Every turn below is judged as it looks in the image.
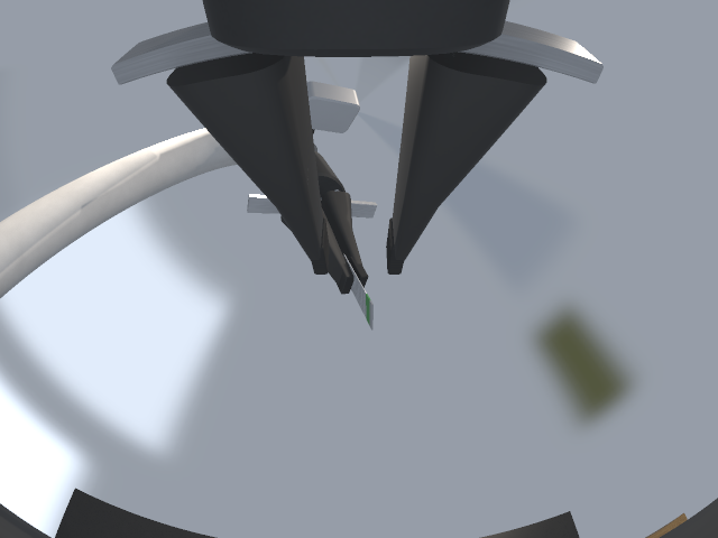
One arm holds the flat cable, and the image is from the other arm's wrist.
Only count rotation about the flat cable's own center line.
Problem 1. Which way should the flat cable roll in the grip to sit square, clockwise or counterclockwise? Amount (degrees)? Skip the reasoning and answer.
clockwise, 14°
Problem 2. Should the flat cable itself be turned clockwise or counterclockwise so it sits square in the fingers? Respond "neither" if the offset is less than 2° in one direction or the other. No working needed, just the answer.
clockwise
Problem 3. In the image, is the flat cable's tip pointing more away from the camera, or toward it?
toward
